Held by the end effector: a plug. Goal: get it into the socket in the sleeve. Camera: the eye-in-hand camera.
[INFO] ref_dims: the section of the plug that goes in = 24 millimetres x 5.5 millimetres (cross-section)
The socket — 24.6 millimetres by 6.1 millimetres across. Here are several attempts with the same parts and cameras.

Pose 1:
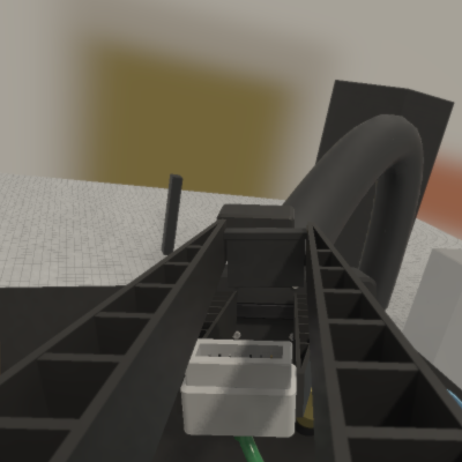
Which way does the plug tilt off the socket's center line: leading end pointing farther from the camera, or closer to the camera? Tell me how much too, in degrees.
Closer, 5.4°
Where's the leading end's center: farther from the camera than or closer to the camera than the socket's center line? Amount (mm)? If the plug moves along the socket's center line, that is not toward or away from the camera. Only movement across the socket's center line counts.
Farther, 19 mm

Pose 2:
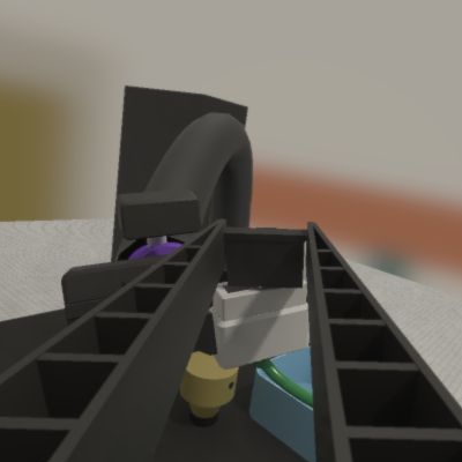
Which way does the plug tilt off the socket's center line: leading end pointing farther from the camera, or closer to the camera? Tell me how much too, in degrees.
0.0°
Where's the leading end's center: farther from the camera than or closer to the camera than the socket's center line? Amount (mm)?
Closer, 3 mm

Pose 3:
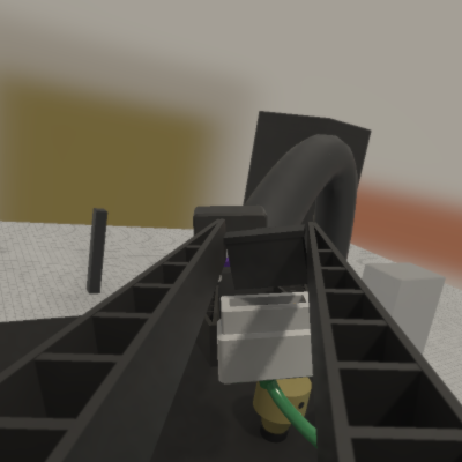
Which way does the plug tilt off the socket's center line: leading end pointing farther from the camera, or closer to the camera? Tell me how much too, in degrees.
Farther, 1.6°
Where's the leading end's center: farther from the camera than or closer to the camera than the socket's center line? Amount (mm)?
Farther, 2 mm

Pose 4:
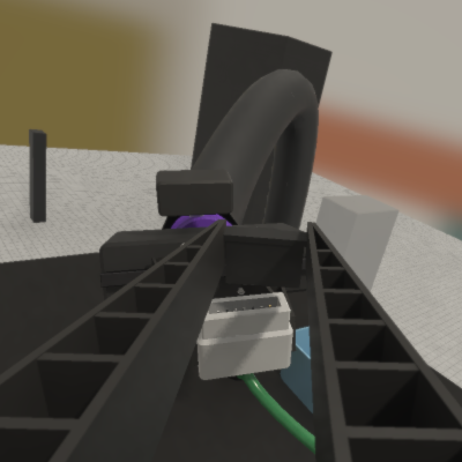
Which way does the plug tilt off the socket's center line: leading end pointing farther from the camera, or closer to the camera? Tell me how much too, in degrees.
Farther, 1.9°
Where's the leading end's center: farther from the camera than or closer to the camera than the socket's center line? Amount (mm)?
Closer, 1 mm

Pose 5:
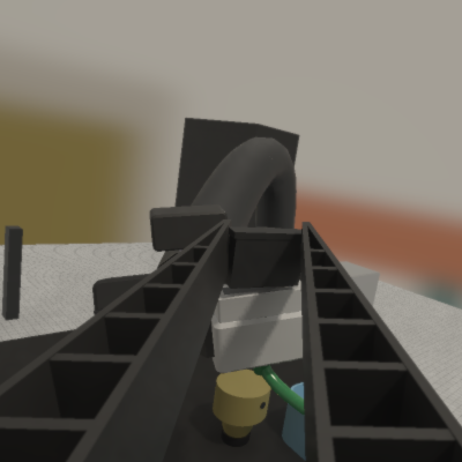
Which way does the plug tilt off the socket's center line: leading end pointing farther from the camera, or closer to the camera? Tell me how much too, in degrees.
Closer, 0.1°
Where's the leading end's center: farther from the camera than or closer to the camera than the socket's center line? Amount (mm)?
Closer, 3 mm
